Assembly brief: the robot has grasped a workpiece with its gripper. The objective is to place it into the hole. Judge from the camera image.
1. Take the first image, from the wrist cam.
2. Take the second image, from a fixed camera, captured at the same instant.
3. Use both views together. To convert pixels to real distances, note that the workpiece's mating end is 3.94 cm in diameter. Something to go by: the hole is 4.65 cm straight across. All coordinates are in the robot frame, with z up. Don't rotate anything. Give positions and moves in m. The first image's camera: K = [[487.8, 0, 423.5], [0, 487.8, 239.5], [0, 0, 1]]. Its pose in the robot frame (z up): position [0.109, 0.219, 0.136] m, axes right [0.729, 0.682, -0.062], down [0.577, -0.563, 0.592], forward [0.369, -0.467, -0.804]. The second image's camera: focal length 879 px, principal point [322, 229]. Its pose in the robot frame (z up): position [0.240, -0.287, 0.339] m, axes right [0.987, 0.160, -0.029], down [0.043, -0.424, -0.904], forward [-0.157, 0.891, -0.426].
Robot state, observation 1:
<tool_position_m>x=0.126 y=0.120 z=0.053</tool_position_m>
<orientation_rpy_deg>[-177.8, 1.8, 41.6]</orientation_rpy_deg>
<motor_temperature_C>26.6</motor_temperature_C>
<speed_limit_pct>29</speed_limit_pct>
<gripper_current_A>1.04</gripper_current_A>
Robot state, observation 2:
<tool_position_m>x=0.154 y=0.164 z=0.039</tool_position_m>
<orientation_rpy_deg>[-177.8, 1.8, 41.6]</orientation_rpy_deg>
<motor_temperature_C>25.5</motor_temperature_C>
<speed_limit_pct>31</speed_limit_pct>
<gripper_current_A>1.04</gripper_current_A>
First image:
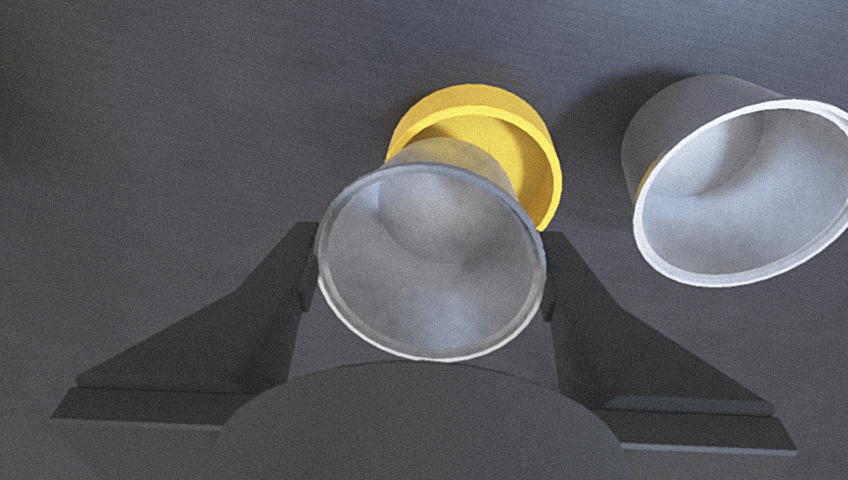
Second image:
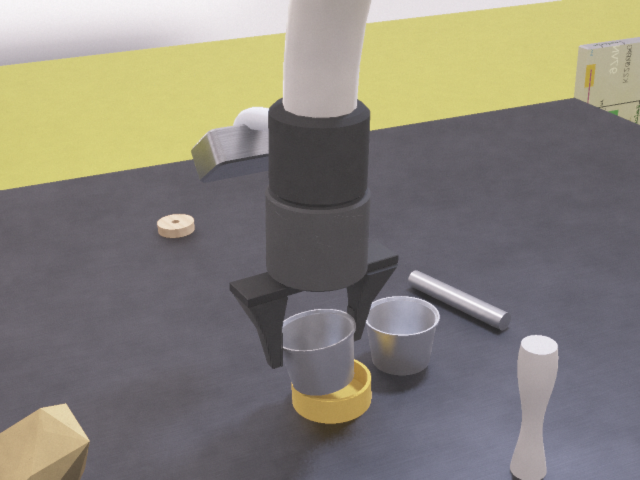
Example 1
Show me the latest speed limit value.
31%

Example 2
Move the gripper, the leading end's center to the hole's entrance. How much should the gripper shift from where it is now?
x=0.004 y=0.006 z=-0.004
